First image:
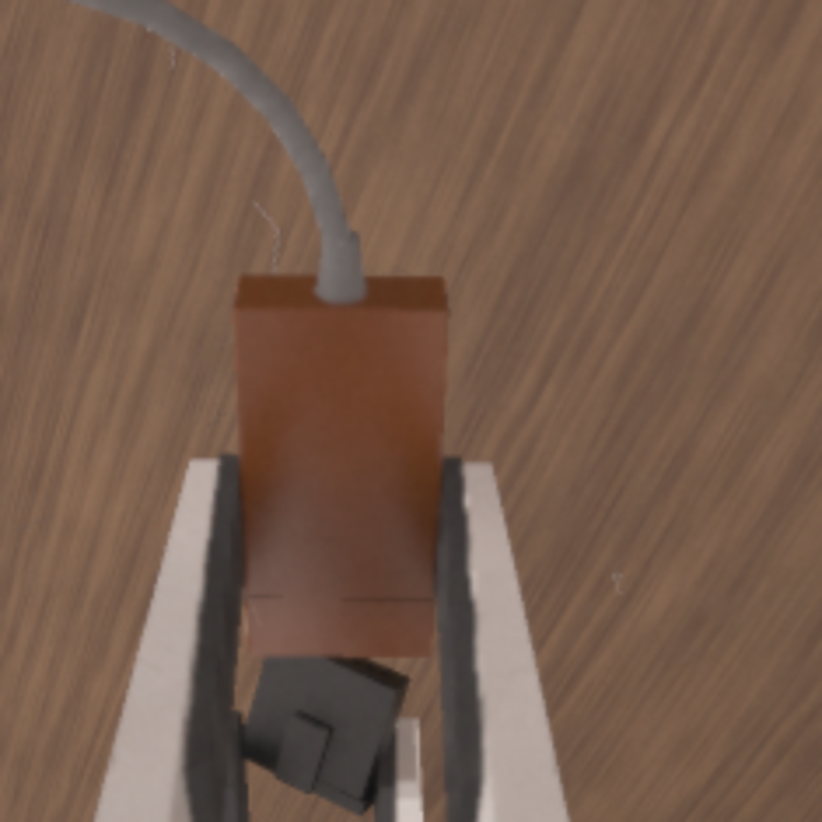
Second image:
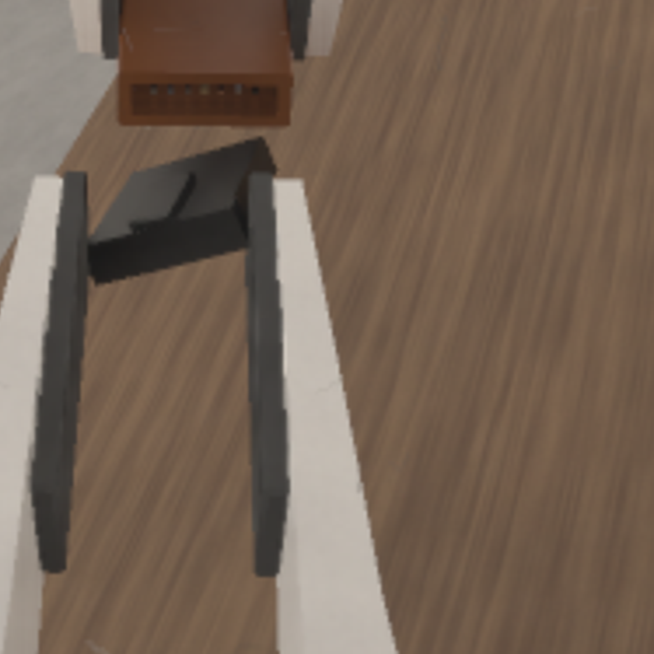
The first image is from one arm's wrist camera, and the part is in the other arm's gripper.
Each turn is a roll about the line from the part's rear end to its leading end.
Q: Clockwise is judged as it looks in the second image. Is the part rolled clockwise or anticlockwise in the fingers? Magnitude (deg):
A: Anticlockwise, 25°
